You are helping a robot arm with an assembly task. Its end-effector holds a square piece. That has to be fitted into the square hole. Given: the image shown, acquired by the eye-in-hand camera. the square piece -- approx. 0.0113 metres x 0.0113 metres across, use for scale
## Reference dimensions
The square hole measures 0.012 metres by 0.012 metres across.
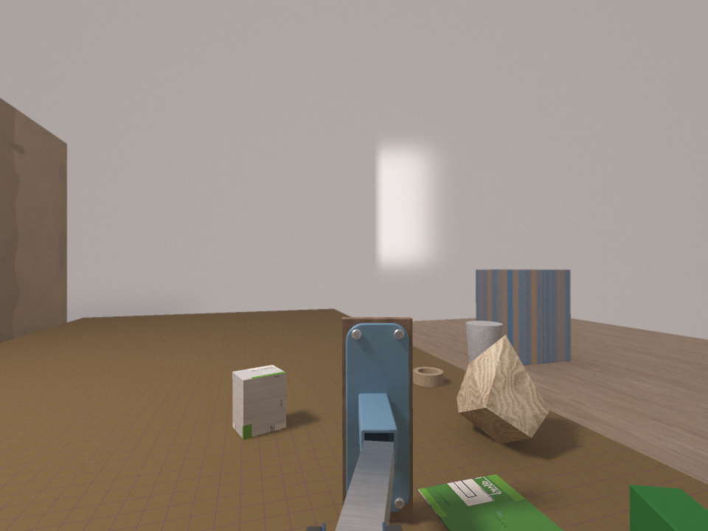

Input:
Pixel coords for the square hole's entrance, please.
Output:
[379, 447]
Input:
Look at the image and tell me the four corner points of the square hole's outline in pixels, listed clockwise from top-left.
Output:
[364, 432], [394, 432], [394, 462], [364, 463]
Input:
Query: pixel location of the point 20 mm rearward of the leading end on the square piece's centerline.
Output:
[373, 484]
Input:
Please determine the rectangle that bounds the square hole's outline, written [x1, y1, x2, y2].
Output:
[364, 432, 394, 463]
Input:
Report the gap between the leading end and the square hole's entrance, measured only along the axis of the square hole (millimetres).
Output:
7.3
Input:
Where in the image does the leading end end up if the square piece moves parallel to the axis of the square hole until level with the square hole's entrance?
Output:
[377, 446]
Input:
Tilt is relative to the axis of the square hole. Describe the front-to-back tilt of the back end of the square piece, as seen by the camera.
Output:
Leaning toward the camera
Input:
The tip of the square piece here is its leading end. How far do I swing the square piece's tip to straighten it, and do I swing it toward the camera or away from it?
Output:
5°, toward the camera
